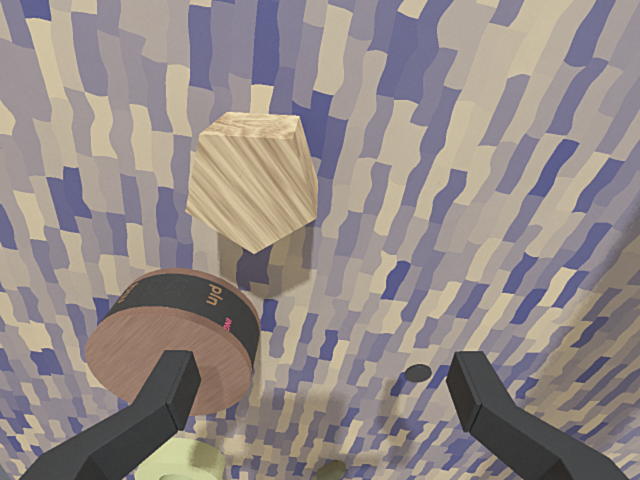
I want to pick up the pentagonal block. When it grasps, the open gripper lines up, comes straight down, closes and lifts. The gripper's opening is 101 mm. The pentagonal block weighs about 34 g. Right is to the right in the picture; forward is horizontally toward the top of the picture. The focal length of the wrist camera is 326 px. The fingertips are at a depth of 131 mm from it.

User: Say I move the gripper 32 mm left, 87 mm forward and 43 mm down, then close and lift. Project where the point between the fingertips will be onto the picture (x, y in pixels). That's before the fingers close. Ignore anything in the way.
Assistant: [237, 116]

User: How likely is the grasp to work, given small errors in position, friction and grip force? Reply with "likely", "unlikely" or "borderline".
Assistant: likely
